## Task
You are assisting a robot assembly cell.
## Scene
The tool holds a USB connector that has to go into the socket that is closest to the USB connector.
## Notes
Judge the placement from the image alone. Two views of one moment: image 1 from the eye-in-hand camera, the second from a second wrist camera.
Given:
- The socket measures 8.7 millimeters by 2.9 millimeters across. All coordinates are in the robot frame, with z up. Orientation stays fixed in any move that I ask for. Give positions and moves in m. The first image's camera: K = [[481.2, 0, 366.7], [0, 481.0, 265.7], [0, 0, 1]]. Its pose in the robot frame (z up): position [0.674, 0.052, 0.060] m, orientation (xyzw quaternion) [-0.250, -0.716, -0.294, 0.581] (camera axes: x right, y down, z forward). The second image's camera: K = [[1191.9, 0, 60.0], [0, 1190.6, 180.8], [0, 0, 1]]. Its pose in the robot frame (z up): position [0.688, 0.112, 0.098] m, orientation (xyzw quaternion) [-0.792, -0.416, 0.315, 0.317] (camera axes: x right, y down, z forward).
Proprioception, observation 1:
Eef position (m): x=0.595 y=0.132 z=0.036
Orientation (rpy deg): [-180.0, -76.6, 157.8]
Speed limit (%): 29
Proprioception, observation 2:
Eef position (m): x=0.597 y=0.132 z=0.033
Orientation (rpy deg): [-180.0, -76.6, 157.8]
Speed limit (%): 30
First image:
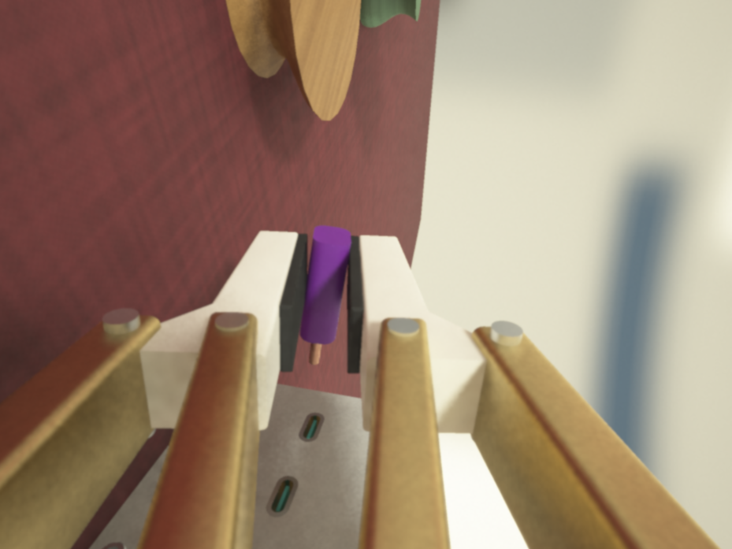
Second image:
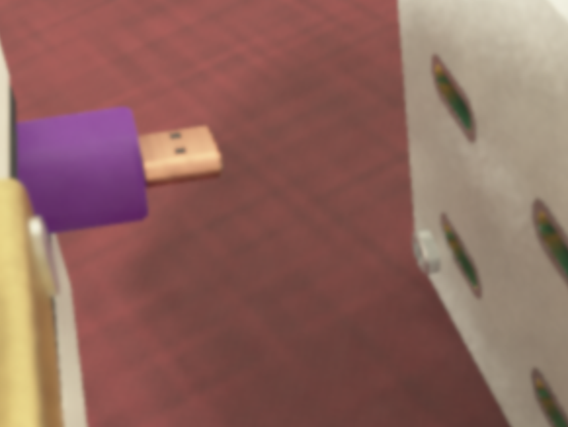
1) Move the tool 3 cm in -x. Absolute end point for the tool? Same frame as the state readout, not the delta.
x=0.567 y=0.132 z=0.033
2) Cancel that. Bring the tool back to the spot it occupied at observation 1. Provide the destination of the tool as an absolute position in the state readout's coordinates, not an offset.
x=0.595 y=0.132 z=0.036
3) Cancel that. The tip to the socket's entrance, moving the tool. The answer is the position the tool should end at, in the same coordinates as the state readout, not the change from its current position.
x=0.606 y=0.152 z=0.033
